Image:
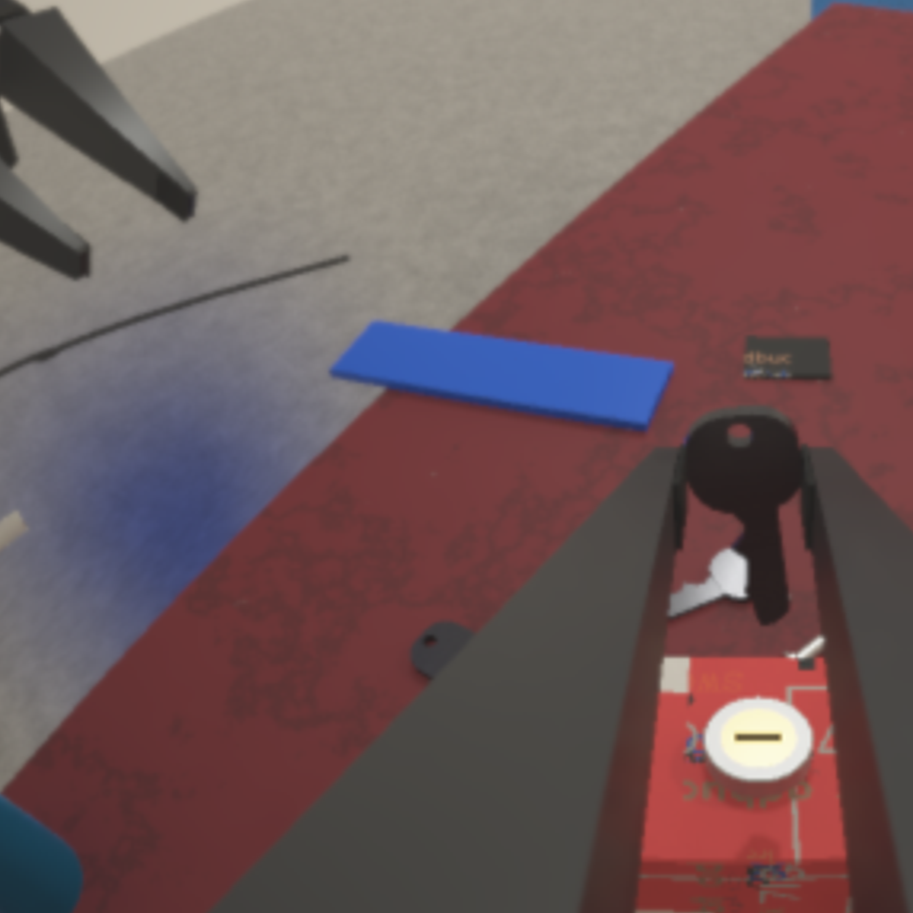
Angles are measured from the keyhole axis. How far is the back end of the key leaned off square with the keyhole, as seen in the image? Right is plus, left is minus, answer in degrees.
-7°
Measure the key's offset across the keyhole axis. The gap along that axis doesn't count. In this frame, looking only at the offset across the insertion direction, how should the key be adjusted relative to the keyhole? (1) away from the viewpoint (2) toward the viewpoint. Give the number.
2
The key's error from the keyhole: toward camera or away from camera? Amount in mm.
Away from camera, 3.0 mm.
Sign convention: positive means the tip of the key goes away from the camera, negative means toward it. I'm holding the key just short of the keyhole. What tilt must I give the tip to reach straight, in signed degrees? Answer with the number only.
3
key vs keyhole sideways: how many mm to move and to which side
1.2 mm, left
